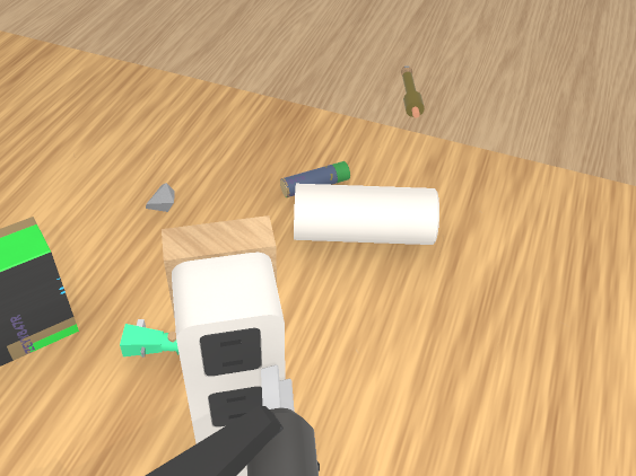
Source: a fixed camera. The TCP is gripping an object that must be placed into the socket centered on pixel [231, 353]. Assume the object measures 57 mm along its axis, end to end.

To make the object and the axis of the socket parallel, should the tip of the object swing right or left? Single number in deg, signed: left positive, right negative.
+6
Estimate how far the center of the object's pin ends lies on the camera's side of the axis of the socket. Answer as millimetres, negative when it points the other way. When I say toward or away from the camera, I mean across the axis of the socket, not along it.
-10.6
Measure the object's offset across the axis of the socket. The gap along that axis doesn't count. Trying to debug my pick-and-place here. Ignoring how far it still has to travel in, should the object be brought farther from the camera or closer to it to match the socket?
Closer
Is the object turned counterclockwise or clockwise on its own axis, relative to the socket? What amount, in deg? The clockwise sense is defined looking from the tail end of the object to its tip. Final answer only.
Counterclockwise, 23 degrees
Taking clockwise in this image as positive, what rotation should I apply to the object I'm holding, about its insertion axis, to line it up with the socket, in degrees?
+23°
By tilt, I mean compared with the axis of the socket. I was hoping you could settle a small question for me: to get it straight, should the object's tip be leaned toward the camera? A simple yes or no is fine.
No
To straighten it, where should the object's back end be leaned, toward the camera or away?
It should be leaned toward the camera.
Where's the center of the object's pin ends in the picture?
(276, 373)
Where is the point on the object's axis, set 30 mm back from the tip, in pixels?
(282, 455)
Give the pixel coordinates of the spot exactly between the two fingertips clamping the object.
(294, 436)
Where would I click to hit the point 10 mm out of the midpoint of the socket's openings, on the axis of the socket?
(235, 377)
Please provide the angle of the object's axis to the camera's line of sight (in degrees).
64 degrees
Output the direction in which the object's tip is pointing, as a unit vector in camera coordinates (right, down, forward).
[-0.09, -0.77, 0.63]
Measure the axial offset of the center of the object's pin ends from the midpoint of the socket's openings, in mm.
5.2 mm
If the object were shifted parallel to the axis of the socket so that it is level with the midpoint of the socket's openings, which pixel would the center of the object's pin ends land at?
(274, 362)
